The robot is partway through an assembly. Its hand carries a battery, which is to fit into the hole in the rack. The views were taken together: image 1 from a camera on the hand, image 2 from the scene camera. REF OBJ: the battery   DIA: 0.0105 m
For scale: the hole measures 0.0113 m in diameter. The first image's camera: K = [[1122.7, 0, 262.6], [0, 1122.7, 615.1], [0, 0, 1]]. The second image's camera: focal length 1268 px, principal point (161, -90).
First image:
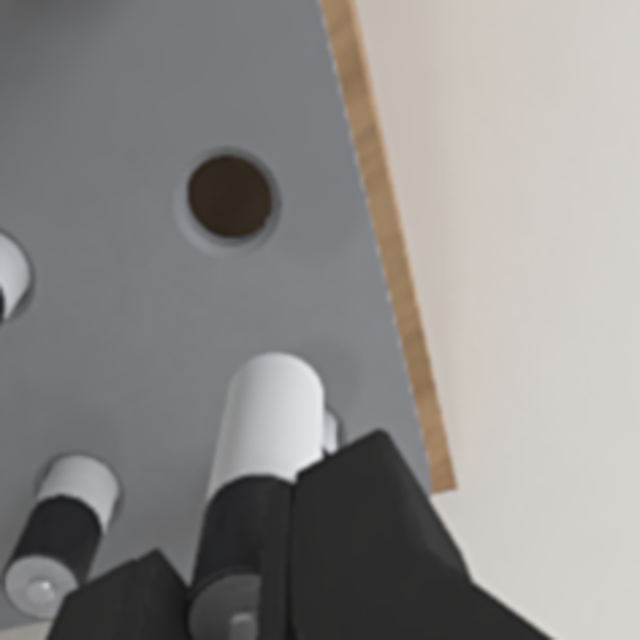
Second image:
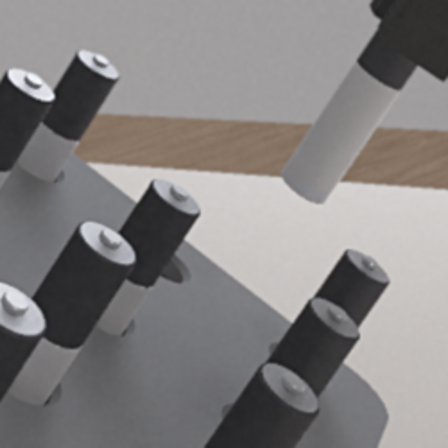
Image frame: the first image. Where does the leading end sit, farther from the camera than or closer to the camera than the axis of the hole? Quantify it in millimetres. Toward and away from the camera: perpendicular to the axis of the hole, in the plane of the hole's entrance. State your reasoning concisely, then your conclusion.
The first image: leading end at (275, 397), hole at (227, 204)
The second image: leading end at (301, 189), hole at (162, 261)
Let g be the gap along the axis, d the offset away from the first image's camera, and s the offset to the right in the first image
s ≈ 10.1 mm
In the first image it looks 17.4 mm out along the axis: 0.26 g + 0.96 d - 0.12 s = 17.4
In the second image it looks 27.3 mm out along the axis: 0.92 g - 0.22 d + 0.32 s = 27.3
Solving: g = 28.9 mm, d = 11.6 mm
Final answer: farther, 11.6 mm
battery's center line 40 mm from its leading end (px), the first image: (252, 597)
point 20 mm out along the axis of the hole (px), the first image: (212, 252)
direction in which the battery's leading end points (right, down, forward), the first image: [0.06, -0.57, 0.82]
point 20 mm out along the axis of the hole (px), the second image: (214, 183)
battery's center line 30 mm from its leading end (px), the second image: (384, 67)
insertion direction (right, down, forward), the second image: [-0.52, 0.84, 0.17]
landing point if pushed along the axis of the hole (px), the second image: (225, 301)
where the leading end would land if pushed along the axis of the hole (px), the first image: (286, 308)
